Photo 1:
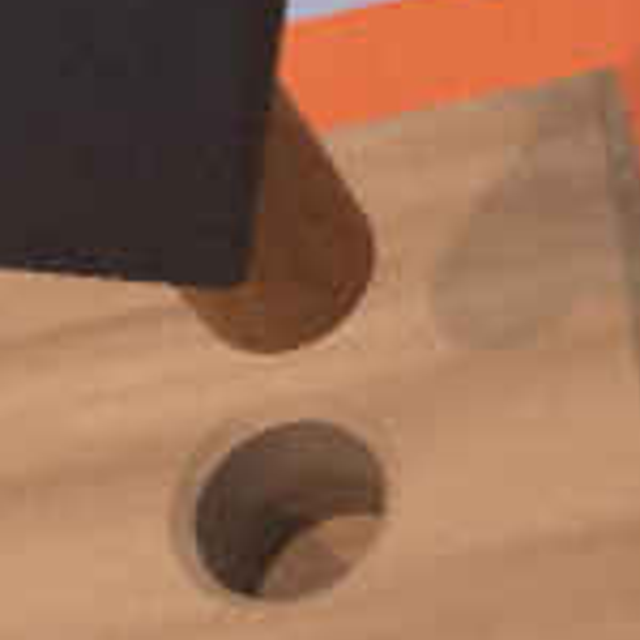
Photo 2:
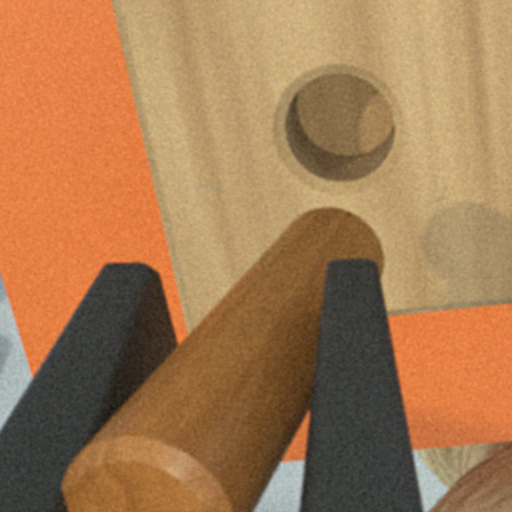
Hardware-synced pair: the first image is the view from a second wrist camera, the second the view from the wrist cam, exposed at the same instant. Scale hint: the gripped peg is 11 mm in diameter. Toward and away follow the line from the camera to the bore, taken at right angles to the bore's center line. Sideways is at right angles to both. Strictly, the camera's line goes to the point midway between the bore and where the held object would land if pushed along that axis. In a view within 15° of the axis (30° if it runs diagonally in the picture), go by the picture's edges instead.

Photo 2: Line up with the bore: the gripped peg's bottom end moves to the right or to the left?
Left

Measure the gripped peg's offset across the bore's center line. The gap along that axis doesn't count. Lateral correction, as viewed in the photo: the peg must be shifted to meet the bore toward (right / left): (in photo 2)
Left

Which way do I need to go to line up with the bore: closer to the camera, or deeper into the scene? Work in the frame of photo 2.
Closer to the camera.

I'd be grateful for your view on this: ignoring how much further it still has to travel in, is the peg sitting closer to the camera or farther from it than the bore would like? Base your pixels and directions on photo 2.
farther

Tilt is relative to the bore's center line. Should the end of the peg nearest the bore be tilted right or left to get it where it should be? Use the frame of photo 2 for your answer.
left

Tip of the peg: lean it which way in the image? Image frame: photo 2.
Left

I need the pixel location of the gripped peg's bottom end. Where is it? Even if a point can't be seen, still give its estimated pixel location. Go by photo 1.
(288, 273)

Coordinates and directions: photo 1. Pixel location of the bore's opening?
(282, 497)

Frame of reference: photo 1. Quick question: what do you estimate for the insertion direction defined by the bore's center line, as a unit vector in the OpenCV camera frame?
[0.31, 0.65, 0.70]

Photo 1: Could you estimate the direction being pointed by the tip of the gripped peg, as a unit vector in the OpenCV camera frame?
[0.34, 0.52, 0.79]

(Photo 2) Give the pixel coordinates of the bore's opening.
(339, 131)

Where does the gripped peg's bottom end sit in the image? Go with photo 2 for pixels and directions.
(334, 255)

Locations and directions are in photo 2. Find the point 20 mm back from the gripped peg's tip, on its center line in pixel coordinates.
(279, 332)

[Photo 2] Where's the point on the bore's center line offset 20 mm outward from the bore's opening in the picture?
(324, 176)

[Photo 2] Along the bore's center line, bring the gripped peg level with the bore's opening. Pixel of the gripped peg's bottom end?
(349, 192)

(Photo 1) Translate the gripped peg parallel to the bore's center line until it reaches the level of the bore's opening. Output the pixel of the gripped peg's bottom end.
(396, 476)
